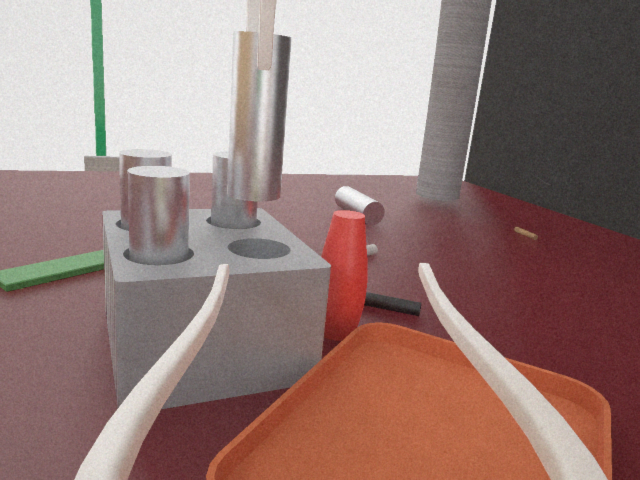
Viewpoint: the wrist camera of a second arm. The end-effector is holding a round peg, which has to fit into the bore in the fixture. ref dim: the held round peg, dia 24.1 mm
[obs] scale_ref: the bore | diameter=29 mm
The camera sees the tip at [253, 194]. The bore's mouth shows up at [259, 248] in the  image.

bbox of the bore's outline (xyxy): [227, 238, 290, 258]
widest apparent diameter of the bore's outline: 63 px
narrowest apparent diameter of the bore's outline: 20 px
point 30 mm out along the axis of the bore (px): [263, 184]
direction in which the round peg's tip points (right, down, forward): [-0.09, 0.95, 0.30]
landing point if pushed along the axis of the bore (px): [251, 245]
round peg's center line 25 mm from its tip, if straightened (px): [256, 139]
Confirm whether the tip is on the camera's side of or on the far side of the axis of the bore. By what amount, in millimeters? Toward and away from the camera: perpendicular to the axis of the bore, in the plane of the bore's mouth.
far side, 3.3 mm
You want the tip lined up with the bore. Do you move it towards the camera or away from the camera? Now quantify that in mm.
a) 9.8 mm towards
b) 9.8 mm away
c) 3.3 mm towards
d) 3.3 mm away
c
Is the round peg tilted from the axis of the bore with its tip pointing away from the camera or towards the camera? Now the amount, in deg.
0 deg
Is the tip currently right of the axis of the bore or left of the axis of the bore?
left
